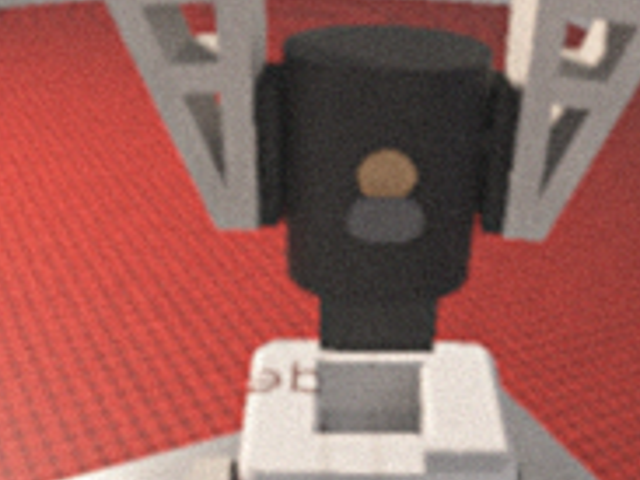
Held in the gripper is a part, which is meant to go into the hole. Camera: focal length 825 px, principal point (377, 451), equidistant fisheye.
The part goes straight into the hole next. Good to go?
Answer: Yes. It's lined up and straight, so guide it straight in.
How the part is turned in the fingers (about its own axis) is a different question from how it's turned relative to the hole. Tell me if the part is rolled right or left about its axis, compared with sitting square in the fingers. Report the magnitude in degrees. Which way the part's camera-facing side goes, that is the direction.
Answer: 1° right
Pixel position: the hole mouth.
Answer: (372, 395)
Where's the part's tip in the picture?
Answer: (375, 323)
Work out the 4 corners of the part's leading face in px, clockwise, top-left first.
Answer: (324, 294), (423, 296), (431, 354), (321, 352)
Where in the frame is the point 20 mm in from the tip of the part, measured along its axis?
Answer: (382, 162)
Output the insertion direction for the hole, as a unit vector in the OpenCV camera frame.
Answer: [-0.04, 0.73, 0.68]
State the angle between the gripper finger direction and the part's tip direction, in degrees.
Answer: 0
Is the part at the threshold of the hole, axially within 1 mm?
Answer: no
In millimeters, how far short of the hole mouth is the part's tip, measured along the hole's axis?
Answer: 10.8 mm
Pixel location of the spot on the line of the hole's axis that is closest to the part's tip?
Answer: (375, 323)
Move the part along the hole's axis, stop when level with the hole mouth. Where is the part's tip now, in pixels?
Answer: (371, 395)
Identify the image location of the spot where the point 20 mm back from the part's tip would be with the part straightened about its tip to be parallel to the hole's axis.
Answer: (382, 163)
